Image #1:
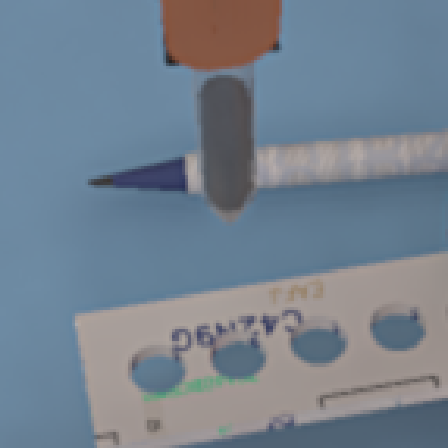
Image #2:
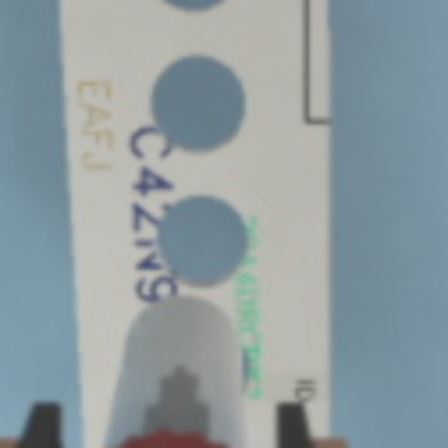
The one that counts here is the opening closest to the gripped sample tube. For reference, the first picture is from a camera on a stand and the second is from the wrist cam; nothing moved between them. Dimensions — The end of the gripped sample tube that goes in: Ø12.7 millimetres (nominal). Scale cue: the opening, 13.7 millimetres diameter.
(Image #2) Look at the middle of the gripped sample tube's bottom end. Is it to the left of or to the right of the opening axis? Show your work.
Leading end at (184, 328), opening at (201, 242)
Gap along the axis ≈ 53.8 mm
Pushed straight in, it lands at (190, 243)
Its miss has a component of 11.3 px to the left
Scale that way ≈ 6.87 px/mm
Offset = 11.3 / 6.87 = 1.6 mm
So: left
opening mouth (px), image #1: (238, 354)
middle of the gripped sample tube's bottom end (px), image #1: (229, 217)
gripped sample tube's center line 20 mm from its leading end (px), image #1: (227, 164)
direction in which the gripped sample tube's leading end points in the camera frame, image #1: [-0.01, 0.64, 0.77]
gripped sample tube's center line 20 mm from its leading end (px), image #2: (181, 372)
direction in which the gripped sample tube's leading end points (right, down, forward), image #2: [0.00, -0.35, 0.94]
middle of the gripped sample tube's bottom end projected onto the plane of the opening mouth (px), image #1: (236, 349)
